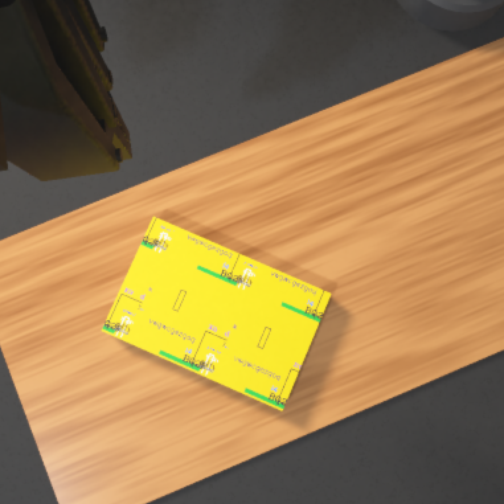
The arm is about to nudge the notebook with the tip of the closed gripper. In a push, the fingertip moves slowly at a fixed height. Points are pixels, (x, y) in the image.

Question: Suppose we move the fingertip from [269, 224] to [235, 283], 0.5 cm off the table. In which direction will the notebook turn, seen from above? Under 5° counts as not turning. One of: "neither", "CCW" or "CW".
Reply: neither
